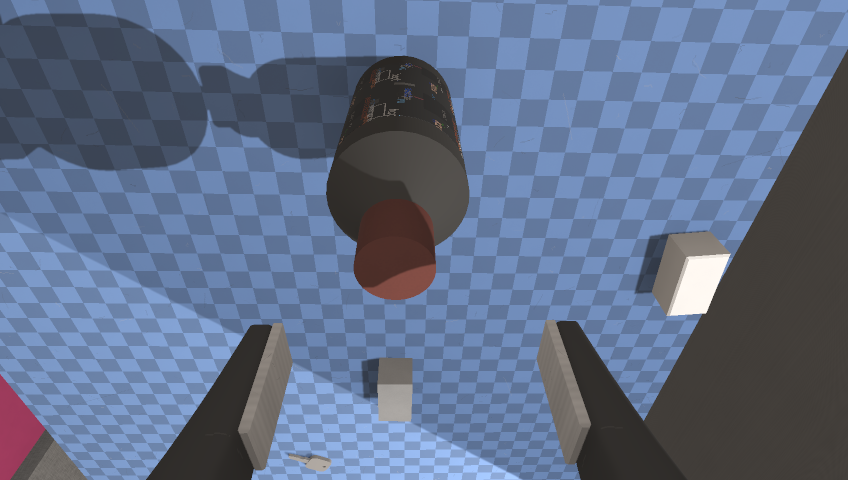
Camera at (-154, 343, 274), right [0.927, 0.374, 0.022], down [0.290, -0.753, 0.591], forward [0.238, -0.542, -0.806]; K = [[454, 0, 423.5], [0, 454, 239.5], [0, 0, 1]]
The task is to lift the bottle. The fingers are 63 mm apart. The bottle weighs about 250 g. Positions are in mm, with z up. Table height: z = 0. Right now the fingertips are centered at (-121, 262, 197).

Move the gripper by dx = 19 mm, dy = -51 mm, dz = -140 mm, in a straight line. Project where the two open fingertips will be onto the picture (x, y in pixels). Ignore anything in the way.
(356, 216) and (466, 216)

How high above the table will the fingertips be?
57 mm

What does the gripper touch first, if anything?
The bottle

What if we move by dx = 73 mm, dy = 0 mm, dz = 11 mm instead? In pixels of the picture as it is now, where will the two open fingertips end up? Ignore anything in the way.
(550, 438) and (782, 434)

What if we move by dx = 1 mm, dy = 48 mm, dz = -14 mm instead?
(352, 155) and (639, 154)

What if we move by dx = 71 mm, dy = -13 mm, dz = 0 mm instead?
(513, 425) and (719, 422)
